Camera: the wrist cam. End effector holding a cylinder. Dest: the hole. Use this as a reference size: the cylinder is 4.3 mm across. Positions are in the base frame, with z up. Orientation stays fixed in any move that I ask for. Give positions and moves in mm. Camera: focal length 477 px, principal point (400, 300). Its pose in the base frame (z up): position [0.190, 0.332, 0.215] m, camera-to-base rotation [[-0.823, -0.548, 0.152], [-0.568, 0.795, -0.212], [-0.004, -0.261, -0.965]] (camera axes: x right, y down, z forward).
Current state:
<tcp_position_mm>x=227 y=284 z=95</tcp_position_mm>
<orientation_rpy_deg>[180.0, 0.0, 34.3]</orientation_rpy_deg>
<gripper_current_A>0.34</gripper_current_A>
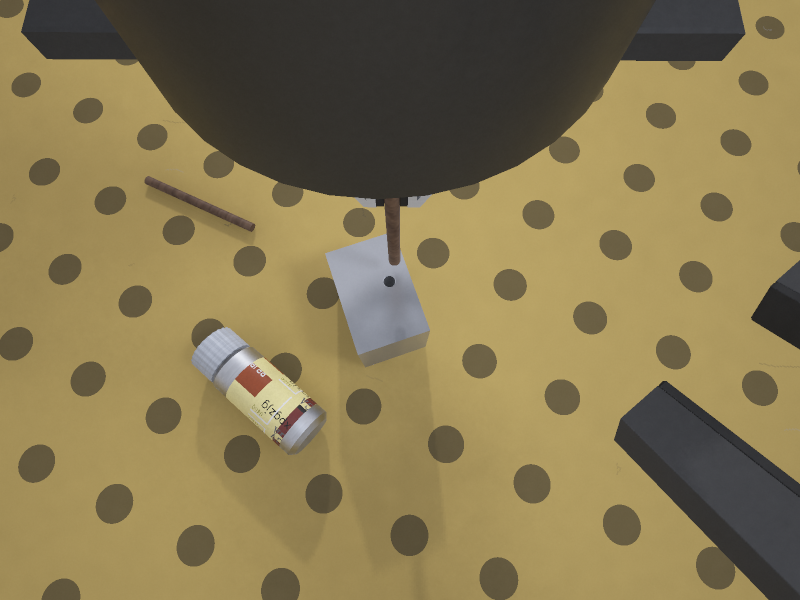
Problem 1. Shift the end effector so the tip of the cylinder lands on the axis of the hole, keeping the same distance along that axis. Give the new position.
x=226 y=289 z=95
